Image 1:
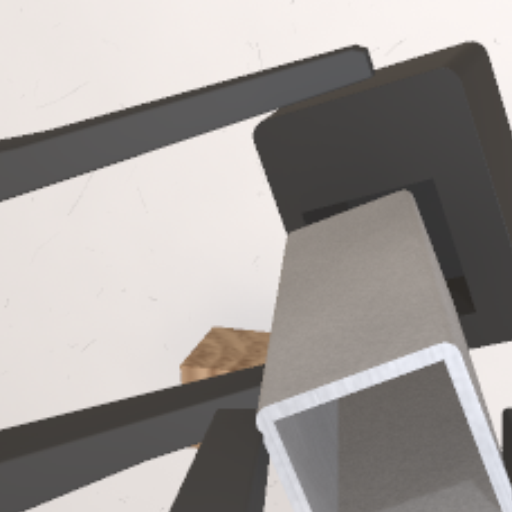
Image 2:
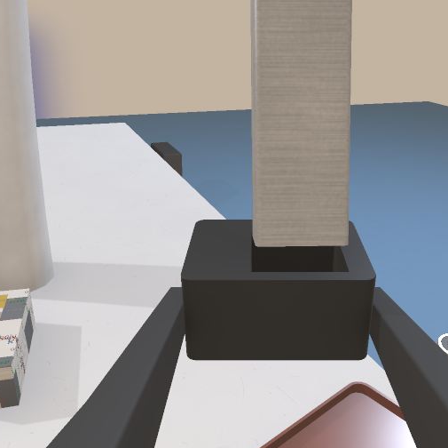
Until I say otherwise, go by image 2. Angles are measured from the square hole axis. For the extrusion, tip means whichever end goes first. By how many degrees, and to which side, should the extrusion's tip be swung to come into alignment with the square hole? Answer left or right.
2 degrees, left
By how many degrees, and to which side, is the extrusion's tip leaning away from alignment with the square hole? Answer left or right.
2 degrees, right
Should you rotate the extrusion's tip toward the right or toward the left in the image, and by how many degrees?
Toward the left, 2°
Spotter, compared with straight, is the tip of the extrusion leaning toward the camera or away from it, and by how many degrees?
Toward the camera, 18°
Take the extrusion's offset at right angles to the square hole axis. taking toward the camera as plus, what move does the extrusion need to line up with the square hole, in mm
-2 mm
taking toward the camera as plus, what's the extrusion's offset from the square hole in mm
+2 mm
